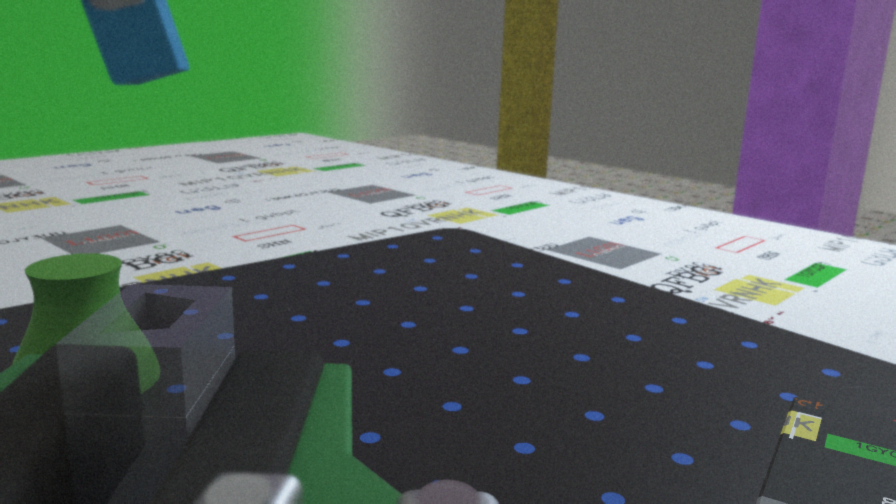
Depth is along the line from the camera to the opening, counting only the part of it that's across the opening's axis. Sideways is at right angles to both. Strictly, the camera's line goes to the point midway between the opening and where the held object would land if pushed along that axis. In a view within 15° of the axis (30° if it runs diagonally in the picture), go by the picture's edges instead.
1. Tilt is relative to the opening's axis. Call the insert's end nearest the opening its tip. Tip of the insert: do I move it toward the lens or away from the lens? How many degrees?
Away from the lens, 7°

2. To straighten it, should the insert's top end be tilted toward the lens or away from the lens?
Toward the lens, 7 degrees.

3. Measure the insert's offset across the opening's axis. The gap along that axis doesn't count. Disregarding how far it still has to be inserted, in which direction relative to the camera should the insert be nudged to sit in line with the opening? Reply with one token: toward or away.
away

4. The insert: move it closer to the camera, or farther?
Farther

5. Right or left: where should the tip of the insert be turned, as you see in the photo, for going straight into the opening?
left

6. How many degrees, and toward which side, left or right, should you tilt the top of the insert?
16 degrees, right

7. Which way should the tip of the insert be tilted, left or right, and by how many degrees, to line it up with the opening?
Left, 16 degrees

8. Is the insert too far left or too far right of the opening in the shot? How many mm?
Right, 1.7 mm

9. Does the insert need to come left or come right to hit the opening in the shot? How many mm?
Left, 1.7 mm
